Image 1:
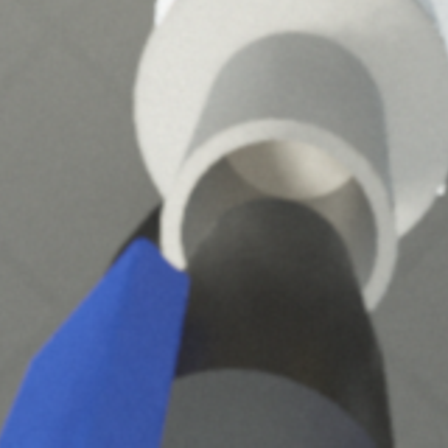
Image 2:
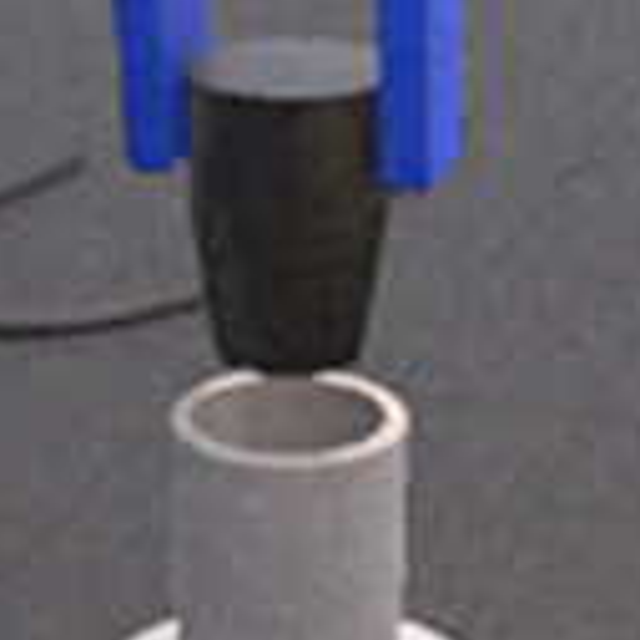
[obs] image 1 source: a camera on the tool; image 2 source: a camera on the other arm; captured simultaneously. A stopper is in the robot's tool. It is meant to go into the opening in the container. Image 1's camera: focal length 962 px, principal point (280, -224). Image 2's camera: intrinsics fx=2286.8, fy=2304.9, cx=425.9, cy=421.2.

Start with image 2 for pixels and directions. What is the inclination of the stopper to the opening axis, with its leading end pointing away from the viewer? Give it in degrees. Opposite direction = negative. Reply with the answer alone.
0
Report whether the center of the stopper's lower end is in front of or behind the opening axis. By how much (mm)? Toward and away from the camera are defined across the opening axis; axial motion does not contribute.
in front, 0.2 mm
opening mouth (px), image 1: (278, 237)
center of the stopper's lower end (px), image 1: (274, 275)
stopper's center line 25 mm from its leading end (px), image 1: (251, 444)
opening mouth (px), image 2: (289, 414)
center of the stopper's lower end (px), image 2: (288, 350)
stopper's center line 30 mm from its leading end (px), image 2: (289, 98)
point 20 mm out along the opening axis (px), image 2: (289, 253)
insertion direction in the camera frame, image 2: [-0.03, 0.92, 0.40]
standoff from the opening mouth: 8.1 mm
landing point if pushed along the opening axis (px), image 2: (288, 414)
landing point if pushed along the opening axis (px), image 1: (279, 236)
